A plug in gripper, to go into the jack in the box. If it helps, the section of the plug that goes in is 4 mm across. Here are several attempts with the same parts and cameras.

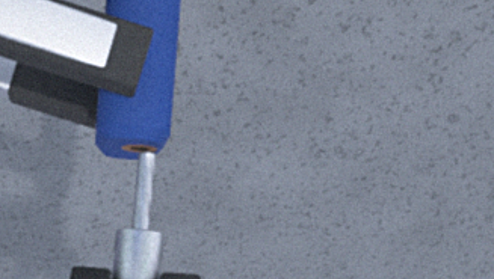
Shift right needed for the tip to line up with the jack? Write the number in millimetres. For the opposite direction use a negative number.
-1.9
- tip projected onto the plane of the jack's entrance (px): x=147, y=147

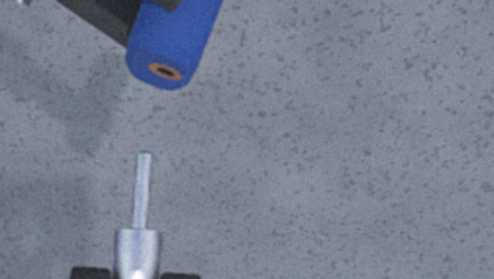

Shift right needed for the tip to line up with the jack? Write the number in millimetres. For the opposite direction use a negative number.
-2.1
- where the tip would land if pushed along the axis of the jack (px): x=173, y=75

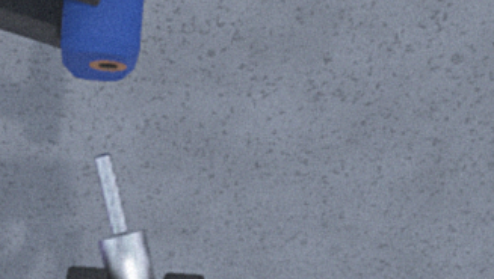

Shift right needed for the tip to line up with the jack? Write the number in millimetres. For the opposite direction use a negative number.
-0.1
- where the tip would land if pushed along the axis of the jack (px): x=108, y=69

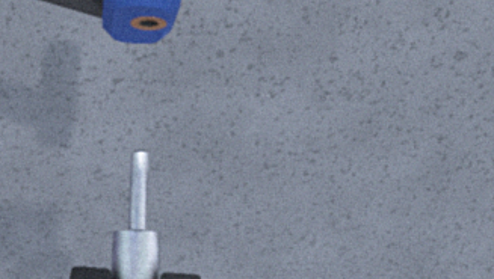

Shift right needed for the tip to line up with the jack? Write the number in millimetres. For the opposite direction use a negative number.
0.2
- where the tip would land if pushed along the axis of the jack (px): x=147, y=25

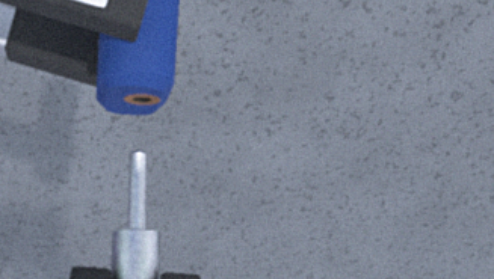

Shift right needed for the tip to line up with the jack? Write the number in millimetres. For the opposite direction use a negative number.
0.1
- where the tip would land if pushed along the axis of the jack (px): x=141, y=104

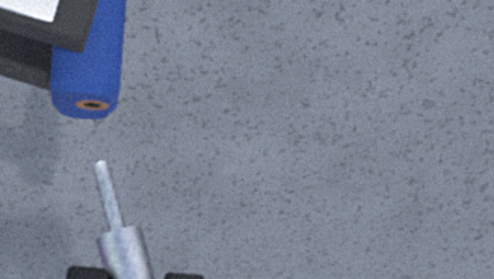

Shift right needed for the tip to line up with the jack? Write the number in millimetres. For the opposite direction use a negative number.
-2.6
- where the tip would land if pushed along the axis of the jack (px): x=103, y=100

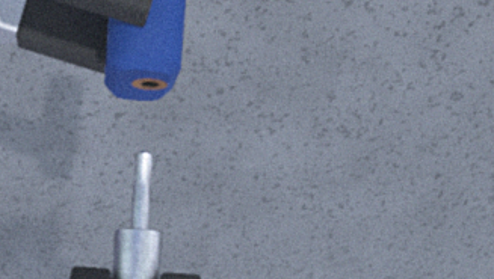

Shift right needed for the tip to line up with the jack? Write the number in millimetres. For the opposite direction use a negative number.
0.0
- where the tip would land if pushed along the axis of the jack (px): x=149, y=84

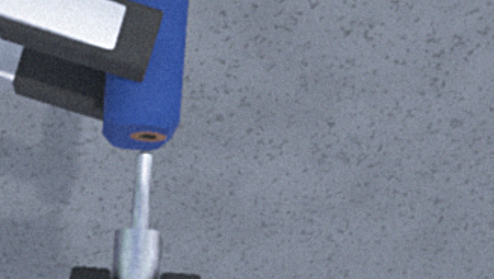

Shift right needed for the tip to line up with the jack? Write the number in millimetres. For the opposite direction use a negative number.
0.5
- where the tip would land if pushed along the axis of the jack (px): x=145, y=140
